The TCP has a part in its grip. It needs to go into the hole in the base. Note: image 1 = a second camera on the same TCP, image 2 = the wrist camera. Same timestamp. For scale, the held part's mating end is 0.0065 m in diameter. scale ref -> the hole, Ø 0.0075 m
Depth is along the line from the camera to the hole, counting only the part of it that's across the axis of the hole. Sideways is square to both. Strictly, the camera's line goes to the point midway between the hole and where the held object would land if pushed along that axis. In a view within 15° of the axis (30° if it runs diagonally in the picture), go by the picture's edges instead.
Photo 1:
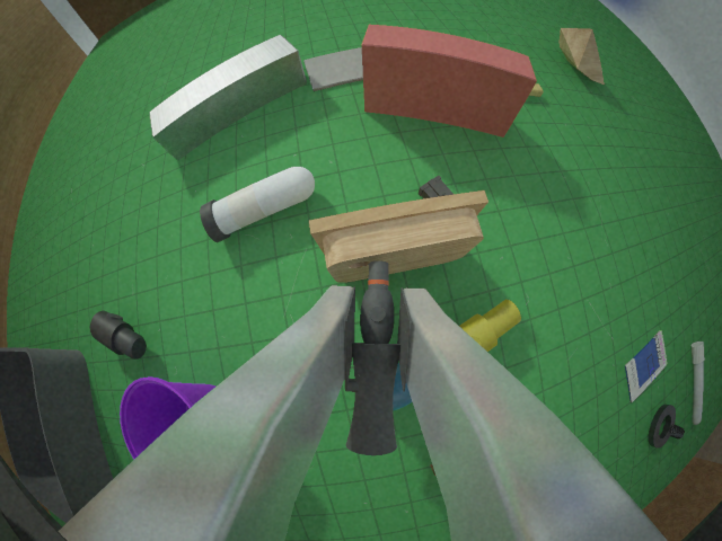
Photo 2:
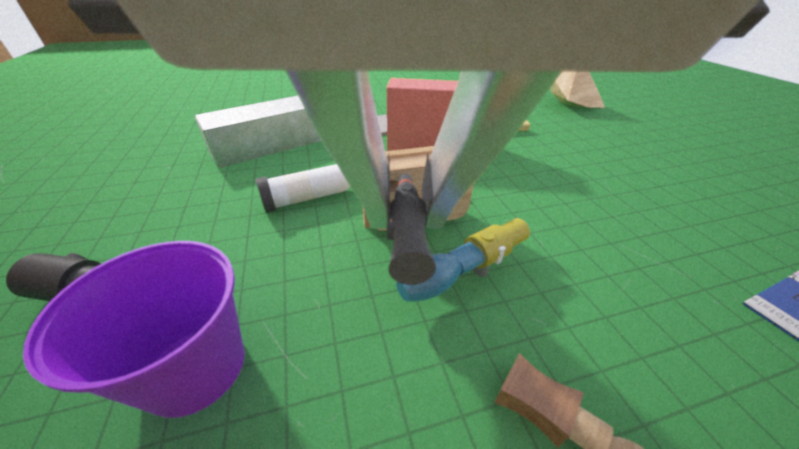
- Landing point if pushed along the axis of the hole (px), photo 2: (404, 176)
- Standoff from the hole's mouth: 1.8 mm
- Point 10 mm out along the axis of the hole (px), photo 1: (365, 293)
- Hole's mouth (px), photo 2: (391, 186)
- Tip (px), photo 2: (405, 178)
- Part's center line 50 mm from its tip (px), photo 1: (373, 415)
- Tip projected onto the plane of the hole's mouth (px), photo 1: (377, 258)
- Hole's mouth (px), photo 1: (359, 265)
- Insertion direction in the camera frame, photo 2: [-0.25, -0.63, 0.74]
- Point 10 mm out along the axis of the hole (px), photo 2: (396, 197)
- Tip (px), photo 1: (378, 263)
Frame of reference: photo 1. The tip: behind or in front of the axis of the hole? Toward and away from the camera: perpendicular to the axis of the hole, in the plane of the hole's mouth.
In front
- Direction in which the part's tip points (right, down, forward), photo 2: [-0.03, -0.63, 0.78]
